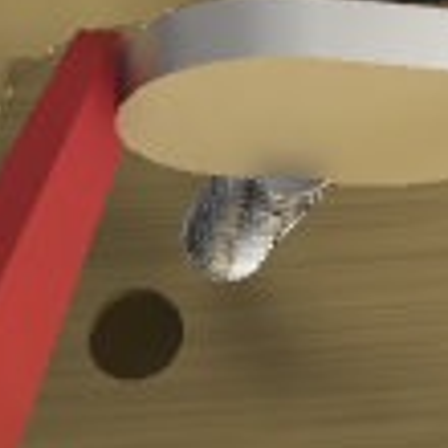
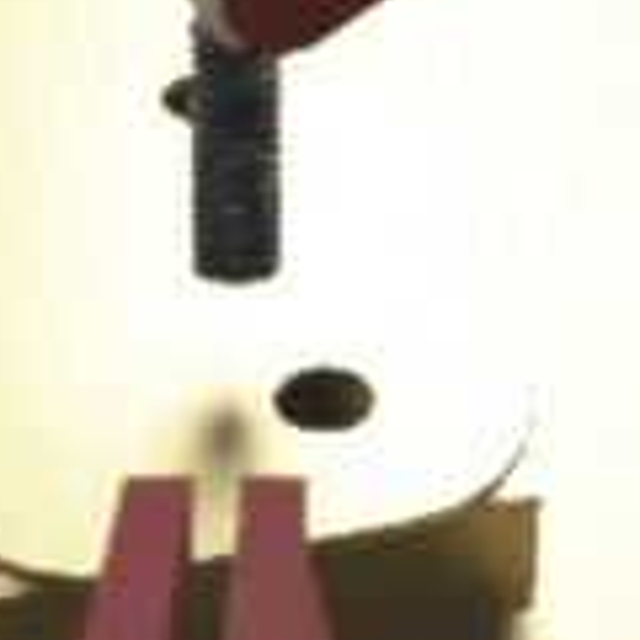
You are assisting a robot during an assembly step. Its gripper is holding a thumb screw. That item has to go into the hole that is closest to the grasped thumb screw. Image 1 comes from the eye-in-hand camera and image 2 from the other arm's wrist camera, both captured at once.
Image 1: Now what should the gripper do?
Tilt the thumb screw's top 17.4° left and 10.5° away from the camera, pivoting on its tip. Shift the thumb screw 11.8 mm left and 3.8 mm toward the camera. Then push it straight in.
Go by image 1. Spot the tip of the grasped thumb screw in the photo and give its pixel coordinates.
[222, 237]
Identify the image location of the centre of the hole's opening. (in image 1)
[135, 334]
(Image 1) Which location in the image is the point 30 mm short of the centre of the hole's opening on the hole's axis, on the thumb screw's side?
[97, 218]
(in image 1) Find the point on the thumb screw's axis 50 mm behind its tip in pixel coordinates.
[372, 46]
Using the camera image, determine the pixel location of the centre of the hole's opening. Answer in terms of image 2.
[324, 399]
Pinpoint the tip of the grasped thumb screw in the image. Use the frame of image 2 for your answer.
[236, 272]
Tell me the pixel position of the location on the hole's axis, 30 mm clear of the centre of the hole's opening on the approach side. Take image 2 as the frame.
[324, 165]
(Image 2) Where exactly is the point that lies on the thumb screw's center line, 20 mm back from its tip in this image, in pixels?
[235, 82]
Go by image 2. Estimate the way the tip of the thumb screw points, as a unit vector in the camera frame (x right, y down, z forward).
[-0.01, 0.95, 0.32]
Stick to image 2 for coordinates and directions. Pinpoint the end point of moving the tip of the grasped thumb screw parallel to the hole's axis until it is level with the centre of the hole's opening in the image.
[237, 343]
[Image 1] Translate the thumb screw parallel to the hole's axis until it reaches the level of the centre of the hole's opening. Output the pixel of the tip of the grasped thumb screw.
[229, 273]
